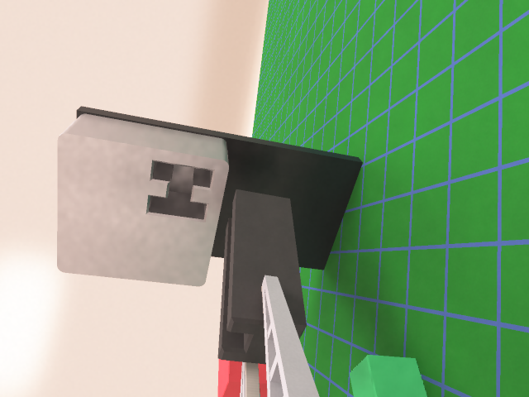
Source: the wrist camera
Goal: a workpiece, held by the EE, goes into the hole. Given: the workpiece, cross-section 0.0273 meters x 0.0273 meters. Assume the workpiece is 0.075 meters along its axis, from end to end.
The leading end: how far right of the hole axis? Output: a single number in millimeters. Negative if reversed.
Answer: 38.4
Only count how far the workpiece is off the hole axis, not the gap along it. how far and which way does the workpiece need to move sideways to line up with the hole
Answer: 38.4 mm left
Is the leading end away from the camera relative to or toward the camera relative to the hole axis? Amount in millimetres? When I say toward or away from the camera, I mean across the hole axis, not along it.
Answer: Away, 11.0 mm
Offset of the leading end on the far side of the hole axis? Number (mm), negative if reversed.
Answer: 11.0
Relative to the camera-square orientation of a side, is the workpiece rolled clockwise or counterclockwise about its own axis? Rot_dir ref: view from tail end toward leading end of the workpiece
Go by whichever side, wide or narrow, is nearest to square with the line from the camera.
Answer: Clockwise
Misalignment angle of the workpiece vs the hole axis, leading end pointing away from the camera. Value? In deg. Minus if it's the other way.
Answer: -11
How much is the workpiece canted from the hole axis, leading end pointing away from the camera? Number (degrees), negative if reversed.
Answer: -11
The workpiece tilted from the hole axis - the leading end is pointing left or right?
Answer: Right
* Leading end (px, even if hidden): (257, 213)
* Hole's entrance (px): (180, 192)
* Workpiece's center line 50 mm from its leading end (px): (259, 291)
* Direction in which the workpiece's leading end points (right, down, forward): [-0.03, -0.62, 0.78]
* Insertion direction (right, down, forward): [-0.11, -0.46, 0.88]
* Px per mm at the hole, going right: 2.0
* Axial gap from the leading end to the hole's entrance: 4.0 mm
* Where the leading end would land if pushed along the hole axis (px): (256, 209)
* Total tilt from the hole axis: 12 degrees
